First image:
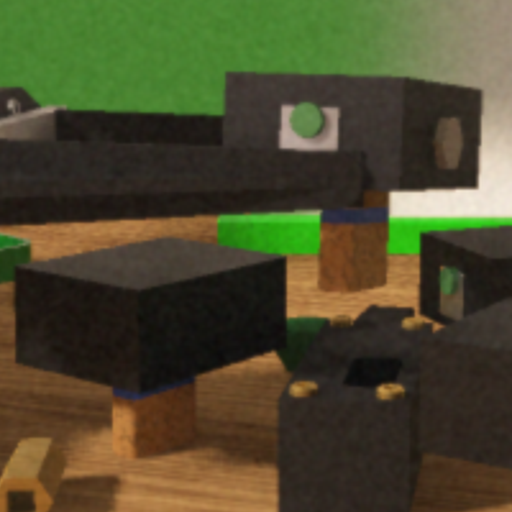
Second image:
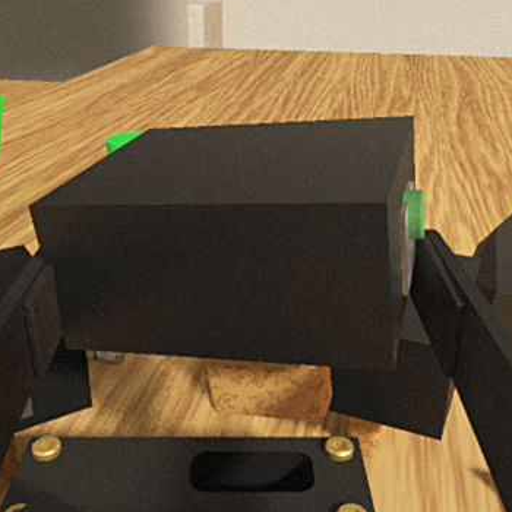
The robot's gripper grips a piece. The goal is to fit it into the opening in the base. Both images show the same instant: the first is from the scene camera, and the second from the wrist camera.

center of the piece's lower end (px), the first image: (353, 288)
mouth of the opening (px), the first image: (373, 371)
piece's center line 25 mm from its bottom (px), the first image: (356, 193)
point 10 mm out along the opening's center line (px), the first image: (374, 335)
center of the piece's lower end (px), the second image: (271, 402)
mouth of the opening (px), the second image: (251, 470)
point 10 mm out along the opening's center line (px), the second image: (252, 437)
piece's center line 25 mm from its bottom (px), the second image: (257, 300)
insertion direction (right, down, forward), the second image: [0.00, 0.91, 0.42]
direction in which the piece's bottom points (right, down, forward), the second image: [0.12, 0.91, 0.40]
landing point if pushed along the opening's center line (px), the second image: (269, 487)
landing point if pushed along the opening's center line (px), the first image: (351, 375)
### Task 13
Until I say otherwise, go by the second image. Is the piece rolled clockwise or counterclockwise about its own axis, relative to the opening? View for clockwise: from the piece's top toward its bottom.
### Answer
clockwise
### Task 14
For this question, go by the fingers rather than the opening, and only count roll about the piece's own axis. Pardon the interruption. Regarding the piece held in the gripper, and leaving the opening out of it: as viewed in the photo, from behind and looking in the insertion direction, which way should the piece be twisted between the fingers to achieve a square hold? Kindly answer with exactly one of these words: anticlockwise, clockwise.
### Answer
anticlockwise
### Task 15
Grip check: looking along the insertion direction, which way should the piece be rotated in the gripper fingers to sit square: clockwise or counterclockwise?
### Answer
Counterclockwise
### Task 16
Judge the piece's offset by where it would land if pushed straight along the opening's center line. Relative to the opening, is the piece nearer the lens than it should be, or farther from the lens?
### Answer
Nearer
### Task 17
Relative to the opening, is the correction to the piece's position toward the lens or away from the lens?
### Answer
Away from the lens
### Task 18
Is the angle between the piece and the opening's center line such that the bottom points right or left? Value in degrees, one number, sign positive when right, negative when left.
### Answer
7
